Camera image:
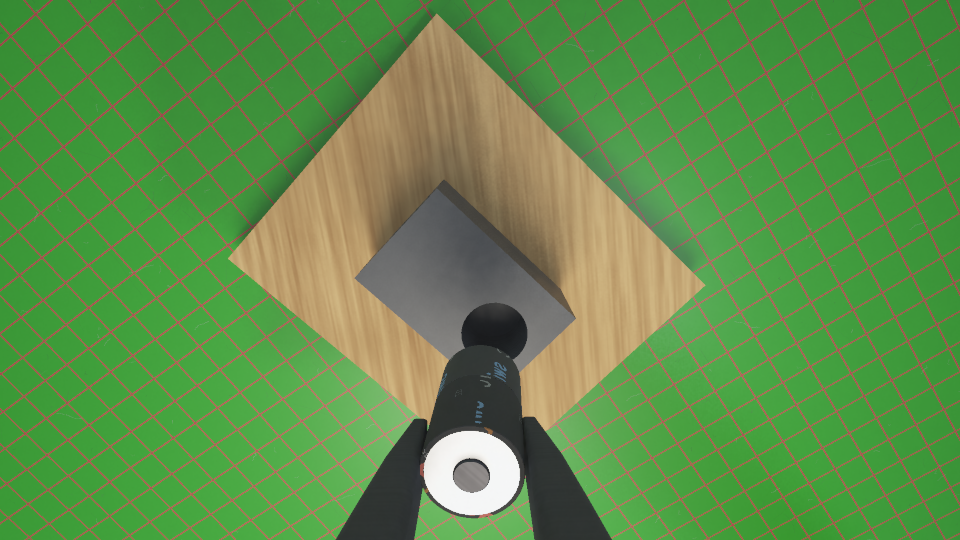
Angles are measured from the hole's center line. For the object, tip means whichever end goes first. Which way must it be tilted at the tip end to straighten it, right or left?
left
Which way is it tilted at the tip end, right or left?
right
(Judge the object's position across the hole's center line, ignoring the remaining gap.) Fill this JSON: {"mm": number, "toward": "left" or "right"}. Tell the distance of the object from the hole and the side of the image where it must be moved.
{"mm": 5.5, "toward": "right"}
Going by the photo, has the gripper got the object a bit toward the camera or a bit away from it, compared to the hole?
A bit away from the camera, 1.7 mm.
